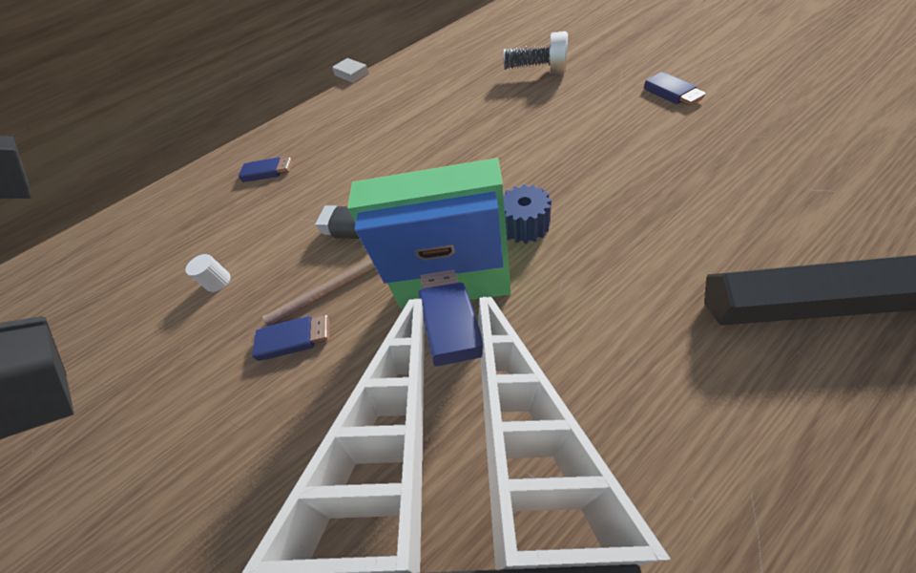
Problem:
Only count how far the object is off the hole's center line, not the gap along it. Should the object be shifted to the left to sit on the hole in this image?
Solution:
Yes

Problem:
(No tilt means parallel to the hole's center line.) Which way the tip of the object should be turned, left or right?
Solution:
It should be turned to the right.

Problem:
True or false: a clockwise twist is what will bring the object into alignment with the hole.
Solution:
False

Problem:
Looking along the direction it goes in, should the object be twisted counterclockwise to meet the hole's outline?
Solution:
Yes.

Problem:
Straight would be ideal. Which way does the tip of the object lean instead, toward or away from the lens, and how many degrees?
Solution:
Away from the lens, 10°

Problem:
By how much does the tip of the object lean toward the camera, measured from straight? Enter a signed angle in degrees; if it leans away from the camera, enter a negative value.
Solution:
-10°

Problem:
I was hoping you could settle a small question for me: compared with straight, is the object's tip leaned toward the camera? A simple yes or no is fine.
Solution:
No
